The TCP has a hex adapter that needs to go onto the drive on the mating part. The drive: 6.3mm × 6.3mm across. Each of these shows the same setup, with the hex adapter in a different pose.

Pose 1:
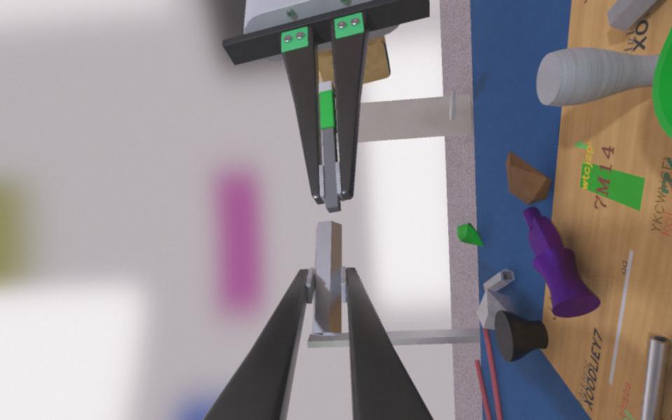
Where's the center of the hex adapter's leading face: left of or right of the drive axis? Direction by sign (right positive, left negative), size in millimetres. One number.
-2.5

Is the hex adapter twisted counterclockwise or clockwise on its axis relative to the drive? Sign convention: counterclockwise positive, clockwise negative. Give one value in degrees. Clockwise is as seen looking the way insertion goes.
5

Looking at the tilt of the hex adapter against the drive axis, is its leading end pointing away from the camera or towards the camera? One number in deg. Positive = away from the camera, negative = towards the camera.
-1
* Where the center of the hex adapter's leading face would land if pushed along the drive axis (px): (328, 213)
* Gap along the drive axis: 6.6 mm

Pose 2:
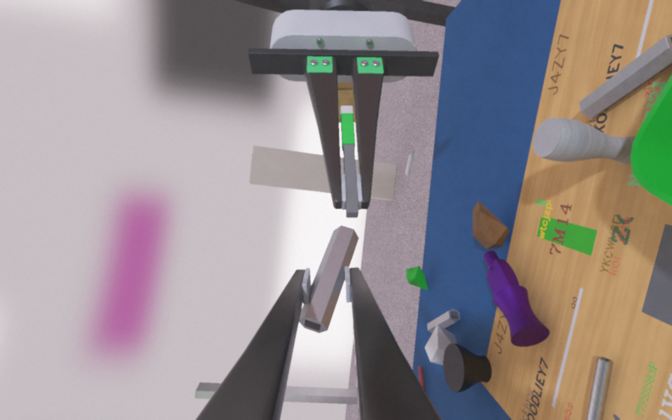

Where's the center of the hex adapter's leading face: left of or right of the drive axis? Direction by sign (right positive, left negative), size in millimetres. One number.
-3.4

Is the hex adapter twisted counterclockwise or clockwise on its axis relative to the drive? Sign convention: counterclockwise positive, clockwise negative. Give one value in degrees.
-3

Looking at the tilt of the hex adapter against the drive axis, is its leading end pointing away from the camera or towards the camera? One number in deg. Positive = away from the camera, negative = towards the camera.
9
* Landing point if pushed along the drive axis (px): (345, 212)
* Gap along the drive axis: 12.4 mm

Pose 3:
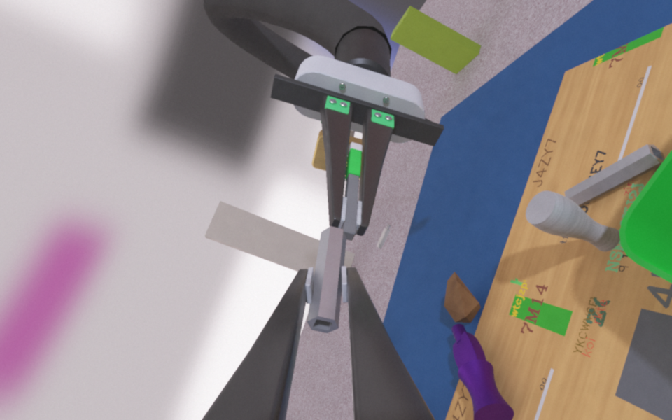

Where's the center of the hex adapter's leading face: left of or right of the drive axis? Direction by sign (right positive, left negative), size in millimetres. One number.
-7.1

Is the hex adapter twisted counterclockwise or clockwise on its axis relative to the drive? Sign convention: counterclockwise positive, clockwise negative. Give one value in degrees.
0

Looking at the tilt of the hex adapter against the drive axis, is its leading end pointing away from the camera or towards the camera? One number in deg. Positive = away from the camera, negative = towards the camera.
0
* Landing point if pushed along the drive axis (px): (334, 232)
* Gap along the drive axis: 1.3 mm

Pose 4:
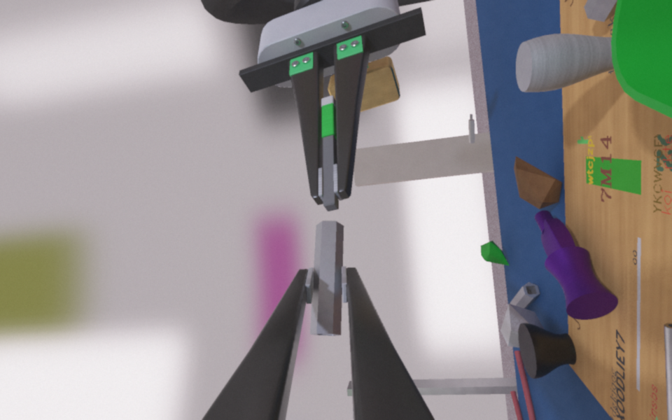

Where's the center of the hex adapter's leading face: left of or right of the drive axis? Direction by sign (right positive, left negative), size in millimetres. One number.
-0.7

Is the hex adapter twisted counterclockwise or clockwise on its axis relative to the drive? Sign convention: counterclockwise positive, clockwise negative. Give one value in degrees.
-18

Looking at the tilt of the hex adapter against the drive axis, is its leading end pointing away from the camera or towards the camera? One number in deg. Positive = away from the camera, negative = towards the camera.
-11
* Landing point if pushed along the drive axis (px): (329, 203)
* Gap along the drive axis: 12.3 mm

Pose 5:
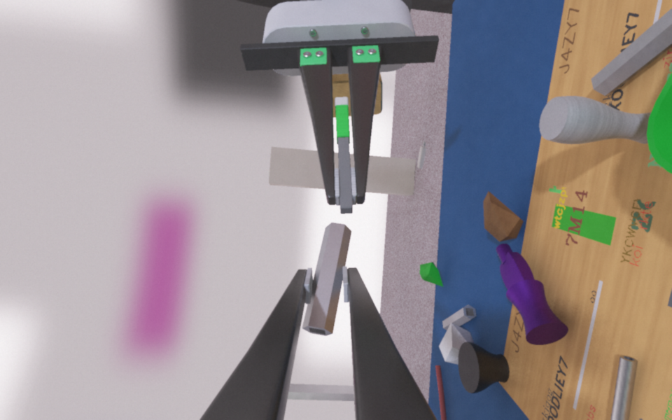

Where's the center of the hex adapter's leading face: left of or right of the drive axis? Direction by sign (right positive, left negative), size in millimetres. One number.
-4.2

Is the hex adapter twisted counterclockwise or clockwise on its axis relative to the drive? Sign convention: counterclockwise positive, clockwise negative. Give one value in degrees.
0

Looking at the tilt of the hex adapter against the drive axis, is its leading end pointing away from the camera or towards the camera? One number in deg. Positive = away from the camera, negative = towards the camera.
-1
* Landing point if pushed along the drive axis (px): (338, 214)
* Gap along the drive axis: 8.3 mm

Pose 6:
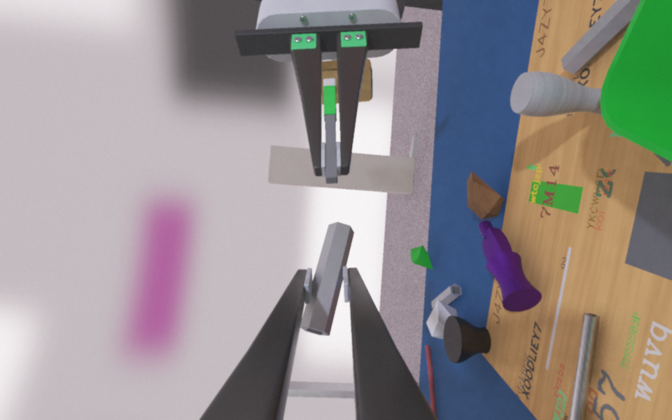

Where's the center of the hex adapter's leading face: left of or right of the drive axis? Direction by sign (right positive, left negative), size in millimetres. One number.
4.4

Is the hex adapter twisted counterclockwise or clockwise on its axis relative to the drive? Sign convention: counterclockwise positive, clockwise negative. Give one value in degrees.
-14

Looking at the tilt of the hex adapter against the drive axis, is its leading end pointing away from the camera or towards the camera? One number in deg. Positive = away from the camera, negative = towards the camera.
-4
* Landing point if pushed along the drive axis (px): (339, 179)
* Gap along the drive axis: 29.9 mm

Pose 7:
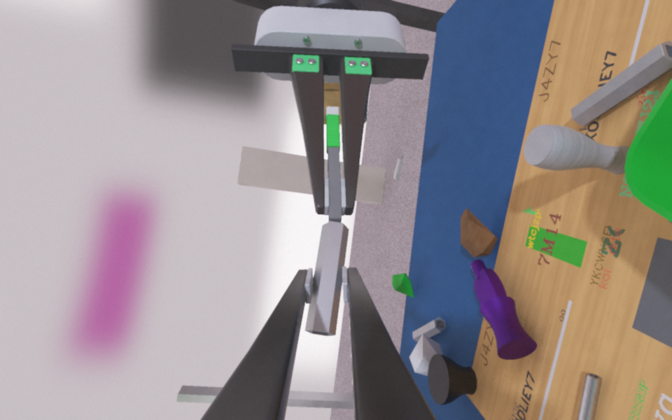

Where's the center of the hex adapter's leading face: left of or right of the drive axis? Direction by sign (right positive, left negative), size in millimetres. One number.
0.2

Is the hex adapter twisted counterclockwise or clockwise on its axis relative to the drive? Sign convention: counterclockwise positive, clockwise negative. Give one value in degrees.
-1

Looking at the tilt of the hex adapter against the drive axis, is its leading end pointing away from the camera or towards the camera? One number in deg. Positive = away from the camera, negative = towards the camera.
-7
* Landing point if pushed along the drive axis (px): (335, 219)
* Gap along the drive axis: 4.0 mm

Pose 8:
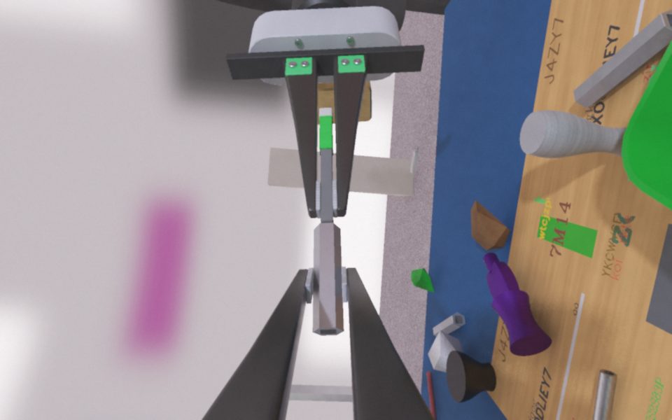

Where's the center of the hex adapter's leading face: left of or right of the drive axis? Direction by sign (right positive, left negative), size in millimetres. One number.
0.0

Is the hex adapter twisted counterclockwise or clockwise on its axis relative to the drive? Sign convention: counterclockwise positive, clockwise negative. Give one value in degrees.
0

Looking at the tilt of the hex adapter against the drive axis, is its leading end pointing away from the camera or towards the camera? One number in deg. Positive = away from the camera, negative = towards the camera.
0
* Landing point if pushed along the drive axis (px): (327, 224)
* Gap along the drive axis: 2.4 mm
